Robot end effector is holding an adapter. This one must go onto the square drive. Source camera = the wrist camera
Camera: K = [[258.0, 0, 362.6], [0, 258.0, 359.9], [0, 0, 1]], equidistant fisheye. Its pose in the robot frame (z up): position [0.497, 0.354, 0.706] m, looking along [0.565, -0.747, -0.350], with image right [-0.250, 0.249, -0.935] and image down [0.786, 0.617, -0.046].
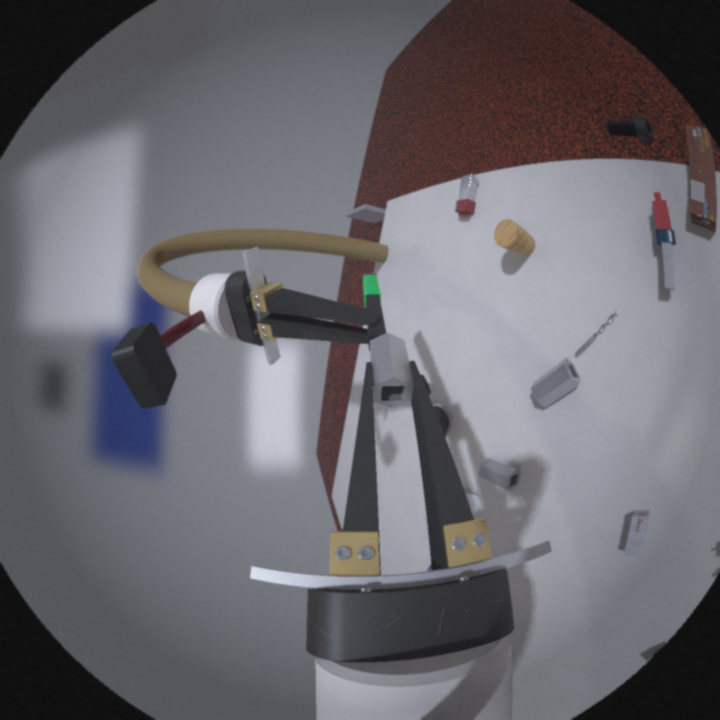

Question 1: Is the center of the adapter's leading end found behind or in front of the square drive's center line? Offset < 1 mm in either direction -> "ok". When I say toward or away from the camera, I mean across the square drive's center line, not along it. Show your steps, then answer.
Leading end at (386, 347), square drive at (377, 343)
Gap along the axis ≈ 3.0 mm
Pushed straight on, it lands at (386, 345)
Its miss has a component of 3.4 px away from the viewer
Scale that way ≈ 1.22 px/mm
Offset = 3.4 / 1.22 = 2.8 mm
Final answer: Behind
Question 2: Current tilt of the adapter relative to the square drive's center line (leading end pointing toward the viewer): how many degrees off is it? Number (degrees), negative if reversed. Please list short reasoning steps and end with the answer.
If it were straight, the adapter would be seen about 34° from end-on
It's seen about 40° from end-on
Its tail end leans 40 - 34 = 6° away from the viewer, so its leading end points toward the viewer
Final answer: 6
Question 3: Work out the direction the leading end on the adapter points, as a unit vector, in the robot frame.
[-0.11, -0.97, -0.22]
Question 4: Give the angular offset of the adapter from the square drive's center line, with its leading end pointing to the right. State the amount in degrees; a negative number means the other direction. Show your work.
Leading end at (386, 347)
30 mm back along its center line: (390, 379)
If it were straight, that would be at (391, 375)
The difference has a component of 1.1 px to the left
At about 1.68 px/mm, that's 1.1 / 1.68 = 0.7 mm
Its tail end leans asin(0.7 / 30) = 1° that way, so its leading end points to the right
Final answer: 1
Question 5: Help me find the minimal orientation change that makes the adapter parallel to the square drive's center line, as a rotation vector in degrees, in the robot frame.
[1, -1, 6]
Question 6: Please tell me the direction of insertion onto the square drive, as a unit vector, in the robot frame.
[0.00, -0.97, -0.24]
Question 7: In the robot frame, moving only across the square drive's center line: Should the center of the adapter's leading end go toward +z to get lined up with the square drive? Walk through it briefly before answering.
Move to the right ≈ -5.7 mm, along [-0.40, 0.22, -0.89]
Move away from the viewer ≈ -2.8 mm, along [0.92, 0.10, -0.39]
z: -5.7 × -0.89 + -2.8 × -0.39 = 6.2 mm
Final answer: Yes
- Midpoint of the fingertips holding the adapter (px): (389, 369)
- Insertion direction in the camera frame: [-0.02, -0.59, 0.81]
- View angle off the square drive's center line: 32°
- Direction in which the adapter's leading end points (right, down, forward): [-0.01, -0.67, 0.74]
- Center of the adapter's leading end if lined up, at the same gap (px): (378, 345)
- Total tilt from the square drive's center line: 6°
